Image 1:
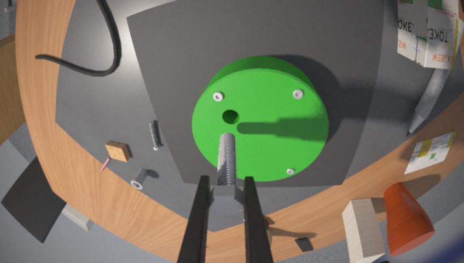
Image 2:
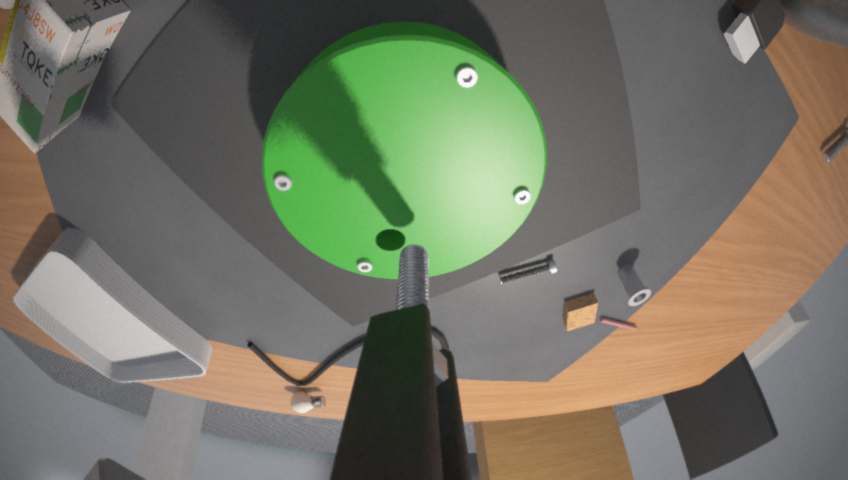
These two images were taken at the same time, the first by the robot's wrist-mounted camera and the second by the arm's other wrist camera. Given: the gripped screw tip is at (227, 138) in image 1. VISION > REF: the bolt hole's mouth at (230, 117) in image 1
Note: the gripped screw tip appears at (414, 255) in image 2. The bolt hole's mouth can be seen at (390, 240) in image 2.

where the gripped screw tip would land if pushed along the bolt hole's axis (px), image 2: (412, 233)
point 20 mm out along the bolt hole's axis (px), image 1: (225, 136)
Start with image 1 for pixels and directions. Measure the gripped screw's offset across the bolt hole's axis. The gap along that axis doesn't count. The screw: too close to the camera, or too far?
Too far
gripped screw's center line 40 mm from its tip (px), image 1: (226, 191)
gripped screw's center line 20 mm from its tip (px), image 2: (412, 296)
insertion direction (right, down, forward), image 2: [-0.06, -0.69, 0.72]
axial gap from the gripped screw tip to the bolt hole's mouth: 11.0 mm
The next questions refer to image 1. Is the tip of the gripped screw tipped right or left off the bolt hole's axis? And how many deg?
left, 8.1°
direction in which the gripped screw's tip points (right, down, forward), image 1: [0.01, -0.59, 0.80]
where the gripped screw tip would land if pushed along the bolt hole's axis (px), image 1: (230, 128)
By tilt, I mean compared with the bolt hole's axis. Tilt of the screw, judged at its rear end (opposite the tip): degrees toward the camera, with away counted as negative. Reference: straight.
2.7°
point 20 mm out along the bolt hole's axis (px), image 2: (390, 281)
